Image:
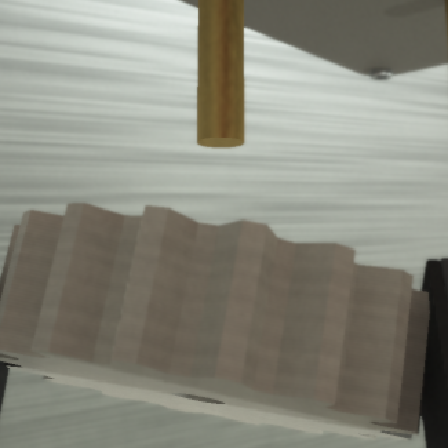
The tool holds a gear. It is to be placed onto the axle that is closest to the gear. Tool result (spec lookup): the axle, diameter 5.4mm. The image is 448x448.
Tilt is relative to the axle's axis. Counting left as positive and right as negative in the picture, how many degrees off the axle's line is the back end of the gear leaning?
10°
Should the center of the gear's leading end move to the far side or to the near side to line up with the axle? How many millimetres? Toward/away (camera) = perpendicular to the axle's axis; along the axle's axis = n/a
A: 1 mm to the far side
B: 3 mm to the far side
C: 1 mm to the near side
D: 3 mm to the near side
B
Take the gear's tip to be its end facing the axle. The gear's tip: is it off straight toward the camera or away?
Away, by 6°.
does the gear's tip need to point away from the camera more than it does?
no
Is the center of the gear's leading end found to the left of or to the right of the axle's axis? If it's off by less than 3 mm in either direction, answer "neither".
neither
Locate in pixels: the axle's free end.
(220, 143)
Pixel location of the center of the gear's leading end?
(221, 269)
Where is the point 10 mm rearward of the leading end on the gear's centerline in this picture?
(204, 364)
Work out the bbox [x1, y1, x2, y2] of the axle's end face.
[196, 137, 244, 148]
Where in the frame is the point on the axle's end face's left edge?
(196, 142)
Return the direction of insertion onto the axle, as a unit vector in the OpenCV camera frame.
[0.00, -0.96, 0.28]
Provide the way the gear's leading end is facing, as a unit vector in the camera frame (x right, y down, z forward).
[0.17, -0.91, 0.37]
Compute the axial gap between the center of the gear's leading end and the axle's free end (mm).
15
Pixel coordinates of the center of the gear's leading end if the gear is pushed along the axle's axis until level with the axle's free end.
(222, 136)
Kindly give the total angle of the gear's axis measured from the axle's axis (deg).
12
